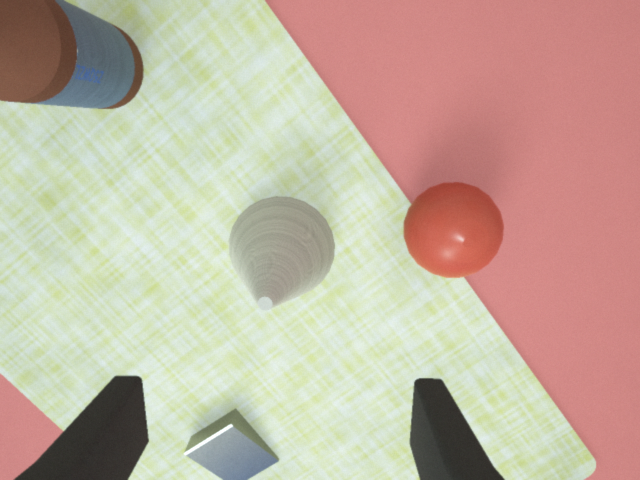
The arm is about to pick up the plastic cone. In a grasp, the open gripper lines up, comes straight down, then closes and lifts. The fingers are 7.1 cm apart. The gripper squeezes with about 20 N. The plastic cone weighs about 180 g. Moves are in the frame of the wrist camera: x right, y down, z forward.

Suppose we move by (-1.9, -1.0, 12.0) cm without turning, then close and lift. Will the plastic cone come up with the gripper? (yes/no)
yes

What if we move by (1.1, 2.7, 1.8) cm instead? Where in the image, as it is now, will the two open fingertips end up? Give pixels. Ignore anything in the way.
(206, 473) and (435, 475)

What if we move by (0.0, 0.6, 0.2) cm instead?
(148, 429) and (410, 431)
